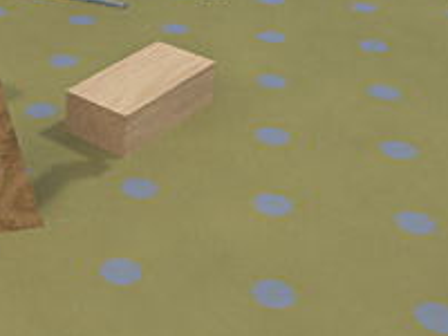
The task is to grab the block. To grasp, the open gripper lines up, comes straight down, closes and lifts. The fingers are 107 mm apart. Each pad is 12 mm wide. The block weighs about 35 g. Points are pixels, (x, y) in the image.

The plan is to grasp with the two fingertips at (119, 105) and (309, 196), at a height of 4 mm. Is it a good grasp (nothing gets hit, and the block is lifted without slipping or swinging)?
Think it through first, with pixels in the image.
Way in: a finger hits the block at (111, 76).
Answer: No.
